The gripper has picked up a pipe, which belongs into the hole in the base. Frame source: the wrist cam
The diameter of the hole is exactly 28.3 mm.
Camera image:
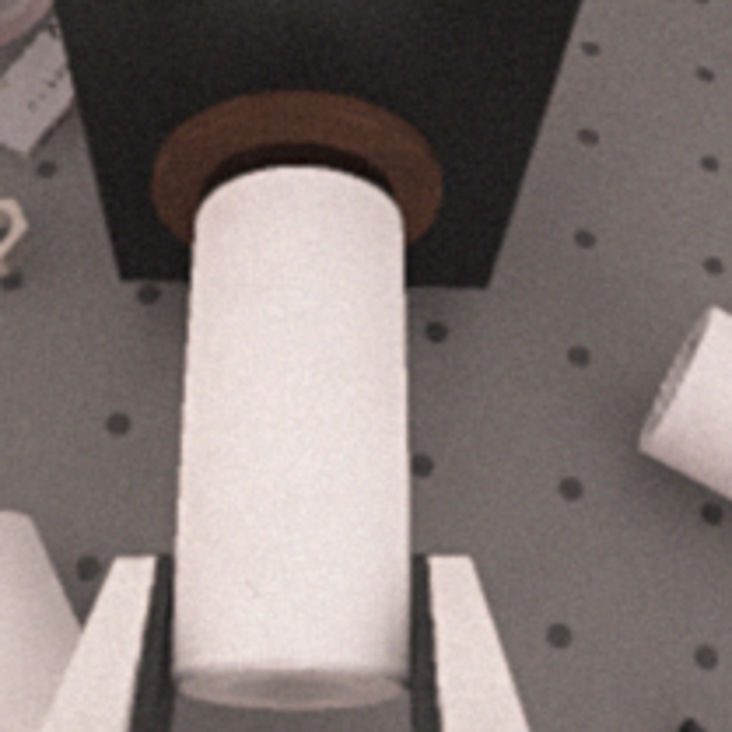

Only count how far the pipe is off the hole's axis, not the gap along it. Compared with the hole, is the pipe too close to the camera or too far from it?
Too close
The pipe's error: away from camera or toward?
Toward the camera.
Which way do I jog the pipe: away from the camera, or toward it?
away
